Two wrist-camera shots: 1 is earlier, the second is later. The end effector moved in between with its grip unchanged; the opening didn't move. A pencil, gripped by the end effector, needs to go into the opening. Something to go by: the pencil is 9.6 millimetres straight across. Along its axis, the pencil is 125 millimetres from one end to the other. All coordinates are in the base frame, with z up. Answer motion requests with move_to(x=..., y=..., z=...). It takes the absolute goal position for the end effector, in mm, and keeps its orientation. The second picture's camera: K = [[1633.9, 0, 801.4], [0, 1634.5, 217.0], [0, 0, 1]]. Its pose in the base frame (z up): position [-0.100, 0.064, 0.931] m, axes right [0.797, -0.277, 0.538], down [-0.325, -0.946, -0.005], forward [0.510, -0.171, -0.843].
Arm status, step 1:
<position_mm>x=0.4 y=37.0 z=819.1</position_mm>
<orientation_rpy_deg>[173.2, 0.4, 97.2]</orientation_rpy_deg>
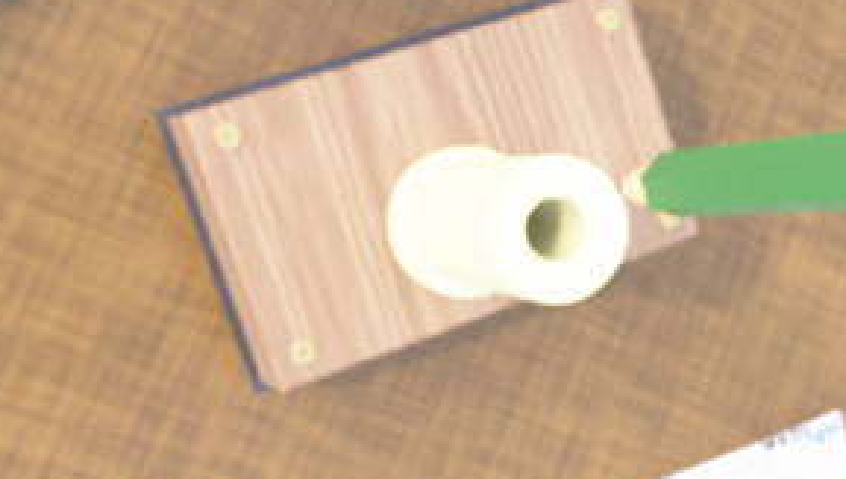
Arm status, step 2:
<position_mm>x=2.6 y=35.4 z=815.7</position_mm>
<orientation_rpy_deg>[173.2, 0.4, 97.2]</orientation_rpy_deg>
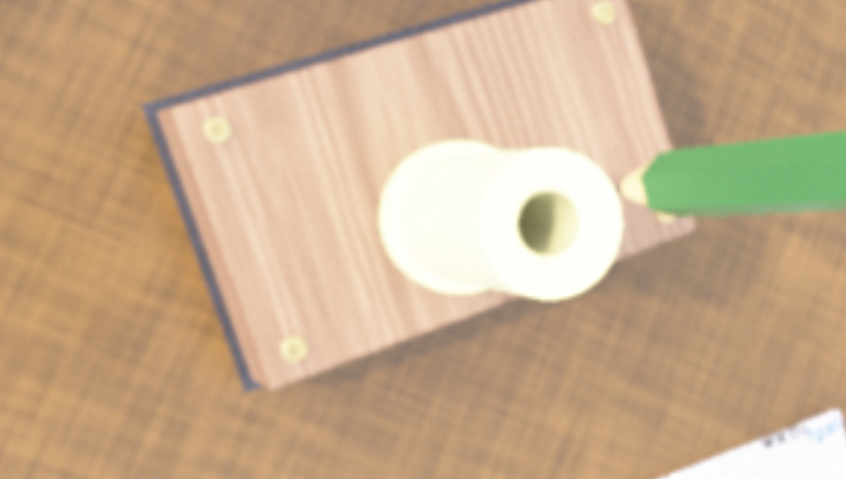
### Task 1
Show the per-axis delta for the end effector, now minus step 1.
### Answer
x=2.2 y=-1.6 z=-3.4
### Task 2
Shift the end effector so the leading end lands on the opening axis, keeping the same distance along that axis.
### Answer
move_to(x=-7.2, y=33.1, z=814.9)
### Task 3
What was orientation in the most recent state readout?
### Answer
[173.2, 0.4, 97.2]
